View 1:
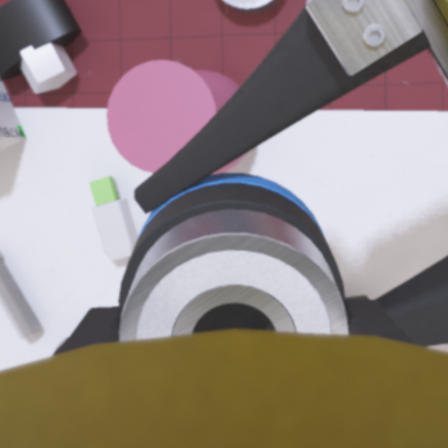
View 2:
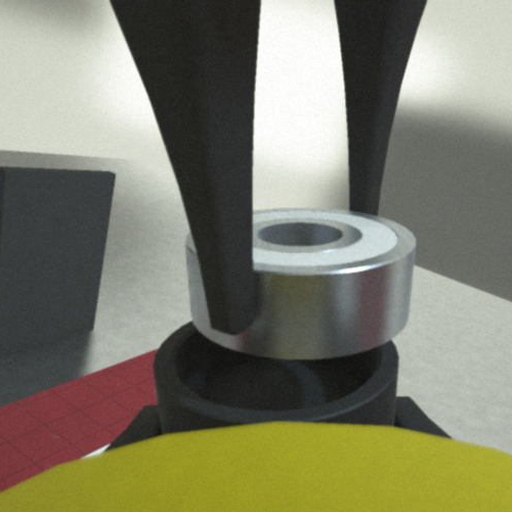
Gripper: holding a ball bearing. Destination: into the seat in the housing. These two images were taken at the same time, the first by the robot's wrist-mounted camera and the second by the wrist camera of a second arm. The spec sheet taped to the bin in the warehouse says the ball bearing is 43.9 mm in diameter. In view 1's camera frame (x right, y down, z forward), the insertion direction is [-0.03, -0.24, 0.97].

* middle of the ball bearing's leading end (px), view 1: [233, 308]
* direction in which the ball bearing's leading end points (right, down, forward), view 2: [0.00, 0.92, 0.39]
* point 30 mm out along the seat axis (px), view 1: [233, 382]
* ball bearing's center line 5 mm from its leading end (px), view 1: [234, 319]
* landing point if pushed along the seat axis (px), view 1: [233, 285]
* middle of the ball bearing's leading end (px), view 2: [299, 305]
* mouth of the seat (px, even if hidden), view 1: [232, 310]
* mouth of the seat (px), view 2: [276, 348]
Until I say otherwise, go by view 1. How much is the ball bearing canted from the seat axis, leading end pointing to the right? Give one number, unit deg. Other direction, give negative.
0
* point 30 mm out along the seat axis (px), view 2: [272, 214]
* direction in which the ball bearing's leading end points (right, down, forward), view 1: [-0.02, -0.23, 0.97]
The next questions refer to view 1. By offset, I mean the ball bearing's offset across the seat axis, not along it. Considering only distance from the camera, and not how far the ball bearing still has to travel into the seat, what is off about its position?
It is too close to the camera
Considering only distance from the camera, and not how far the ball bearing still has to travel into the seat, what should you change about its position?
Move it farther from the camera
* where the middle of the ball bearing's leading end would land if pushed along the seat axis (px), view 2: [300, 356]
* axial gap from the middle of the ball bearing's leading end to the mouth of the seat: 11.9 mm
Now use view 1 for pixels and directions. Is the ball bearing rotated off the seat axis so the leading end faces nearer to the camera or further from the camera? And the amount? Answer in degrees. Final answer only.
further, 1°
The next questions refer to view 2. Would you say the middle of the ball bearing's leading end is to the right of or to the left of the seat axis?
right
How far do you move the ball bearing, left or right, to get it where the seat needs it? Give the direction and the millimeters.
5.1 mm left
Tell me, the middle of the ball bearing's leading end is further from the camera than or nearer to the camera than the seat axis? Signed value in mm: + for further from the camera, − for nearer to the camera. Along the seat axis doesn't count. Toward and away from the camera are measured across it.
-3.6
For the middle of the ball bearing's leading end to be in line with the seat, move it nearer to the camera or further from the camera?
further
